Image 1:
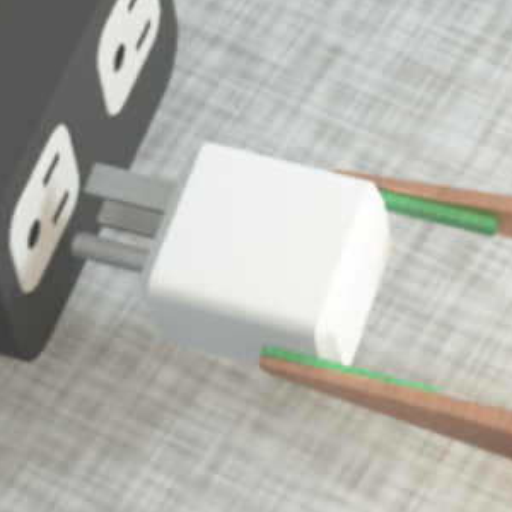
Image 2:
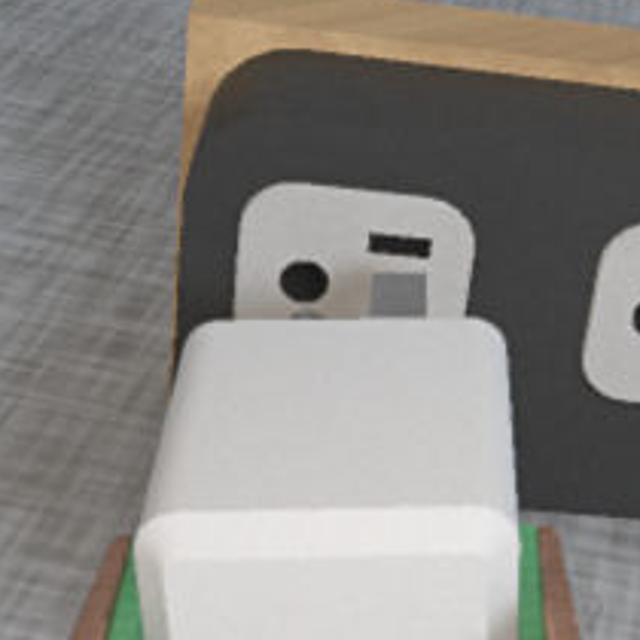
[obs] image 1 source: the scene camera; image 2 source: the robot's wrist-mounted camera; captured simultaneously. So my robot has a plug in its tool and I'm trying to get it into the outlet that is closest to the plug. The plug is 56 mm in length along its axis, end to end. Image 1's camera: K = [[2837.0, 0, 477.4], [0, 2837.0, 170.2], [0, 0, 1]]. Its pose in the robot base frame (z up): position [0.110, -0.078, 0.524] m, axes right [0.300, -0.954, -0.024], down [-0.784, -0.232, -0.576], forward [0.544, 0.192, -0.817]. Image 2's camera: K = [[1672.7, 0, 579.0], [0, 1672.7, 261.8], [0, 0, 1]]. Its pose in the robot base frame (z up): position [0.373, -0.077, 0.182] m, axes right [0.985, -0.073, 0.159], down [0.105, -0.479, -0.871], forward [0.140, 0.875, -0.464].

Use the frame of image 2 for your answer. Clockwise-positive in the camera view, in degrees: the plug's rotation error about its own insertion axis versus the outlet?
-8°

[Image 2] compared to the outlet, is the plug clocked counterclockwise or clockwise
counterclockwise

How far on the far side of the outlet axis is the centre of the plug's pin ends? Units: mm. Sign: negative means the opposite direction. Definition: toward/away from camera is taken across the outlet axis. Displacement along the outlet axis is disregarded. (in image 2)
0.6
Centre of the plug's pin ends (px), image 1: (85, 216)
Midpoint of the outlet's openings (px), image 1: (45, 209)
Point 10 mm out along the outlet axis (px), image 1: (94, 222)
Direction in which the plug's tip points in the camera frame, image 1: [-0.95, -0.23, 0.19]
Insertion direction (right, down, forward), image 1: [-0.95, -0.23, 0.19]
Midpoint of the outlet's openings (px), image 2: (352, 286)
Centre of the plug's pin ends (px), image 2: (357, 323)
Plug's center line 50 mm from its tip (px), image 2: (334, 599)
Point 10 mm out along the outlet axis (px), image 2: (348, 328)
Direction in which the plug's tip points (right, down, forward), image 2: [-0.07, -0.48, 0.87]
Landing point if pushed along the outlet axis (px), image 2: (360, 291)
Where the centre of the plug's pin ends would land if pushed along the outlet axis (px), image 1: (48, 207)
